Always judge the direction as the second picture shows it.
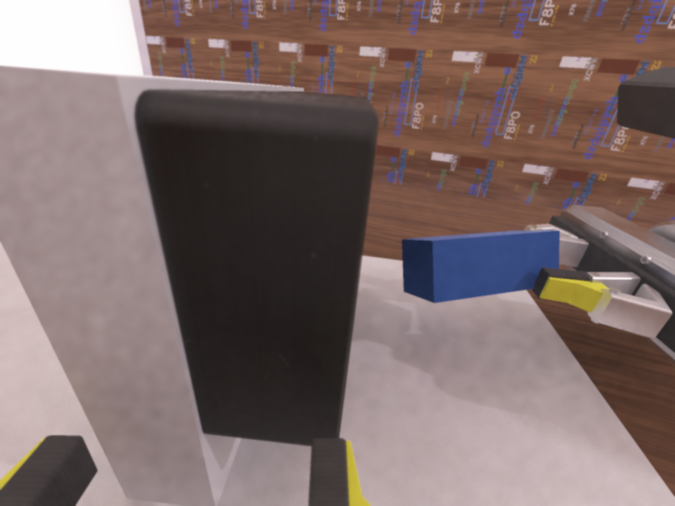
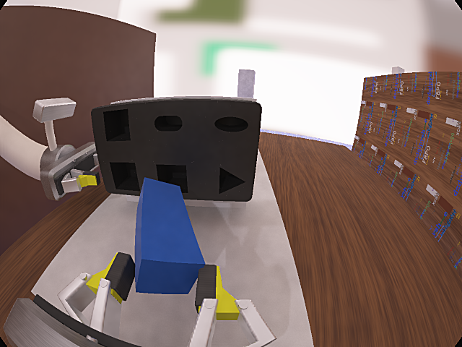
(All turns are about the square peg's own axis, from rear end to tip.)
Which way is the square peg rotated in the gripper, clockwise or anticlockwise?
clockwise

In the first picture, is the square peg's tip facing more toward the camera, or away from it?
toward
